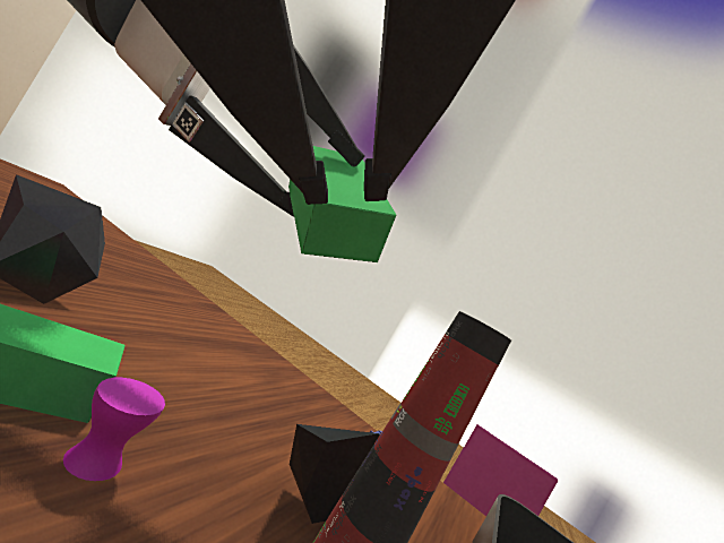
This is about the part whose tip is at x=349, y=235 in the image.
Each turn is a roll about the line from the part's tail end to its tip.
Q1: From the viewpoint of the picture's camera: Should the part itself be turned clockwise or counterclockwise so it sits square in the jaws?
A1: clockwise
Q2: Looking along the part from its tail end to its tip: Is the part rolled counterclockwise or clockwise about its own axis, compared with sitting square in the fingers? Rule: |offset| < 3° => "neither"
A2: clockwise
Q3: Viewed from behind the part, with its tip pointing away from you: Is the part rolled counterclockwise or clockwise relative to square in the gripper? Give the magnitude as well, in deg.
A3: 25° clockwise
